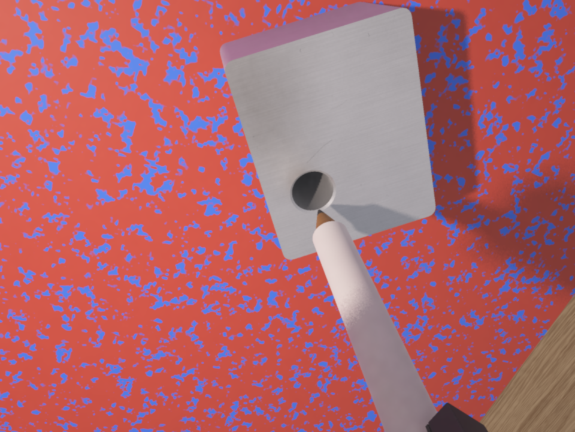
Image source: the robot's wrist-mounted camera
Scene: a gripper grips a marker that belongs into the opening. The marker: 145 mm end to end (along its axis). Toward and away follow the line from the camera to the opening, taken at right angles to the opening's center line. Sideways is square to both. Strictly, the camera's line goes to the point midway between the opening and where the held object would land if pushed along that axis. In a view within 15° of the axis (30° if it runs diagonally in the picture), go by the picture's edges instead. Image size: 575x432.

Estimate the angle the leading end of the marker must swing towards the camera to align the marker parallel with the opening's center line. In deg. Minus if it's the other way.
-8
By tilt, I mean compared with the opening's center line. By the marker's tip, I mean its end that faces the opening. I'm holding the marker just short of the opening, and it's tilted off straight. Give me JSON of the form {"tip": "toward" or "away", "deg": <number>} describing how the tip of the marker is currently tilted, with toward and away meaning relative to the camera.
{"tip": "toward", "deg": 8}
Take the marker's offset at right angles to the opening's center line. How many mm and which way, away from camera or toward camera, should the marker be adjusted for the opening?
4.8 mm toward the camera.
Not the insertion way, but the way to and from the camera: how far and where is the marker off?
4.8 mm too far from the camera
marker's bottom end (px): (319, 210)
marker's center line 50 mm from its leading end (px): (353, 289)
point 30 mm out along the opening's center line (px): (329, 222)
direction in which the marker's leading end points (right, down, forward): [-0.18, -0.56, 0.81]
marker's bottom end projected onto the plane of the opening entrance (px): (314, 202)
